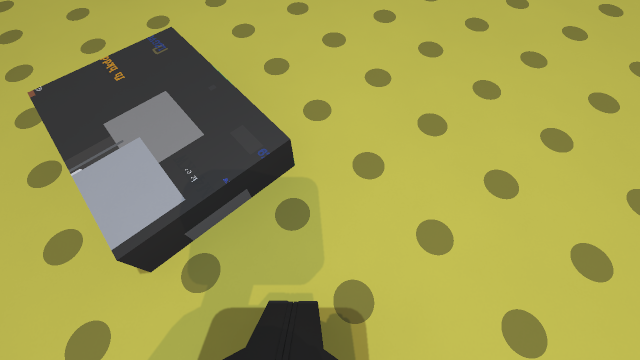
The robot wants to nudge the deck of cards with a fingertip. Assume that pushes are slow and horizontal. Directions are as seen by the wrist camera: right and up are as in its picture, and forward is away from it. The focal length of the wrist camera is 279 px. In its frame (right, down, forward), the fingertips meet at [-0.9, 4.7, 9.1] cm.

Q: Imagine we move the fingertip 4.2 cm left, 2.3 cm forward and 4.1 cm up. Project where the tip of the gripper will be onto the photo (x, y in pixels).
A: [196, 194]

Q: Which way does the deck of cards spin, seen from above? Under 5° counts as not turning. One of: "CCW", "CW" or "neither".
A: neither
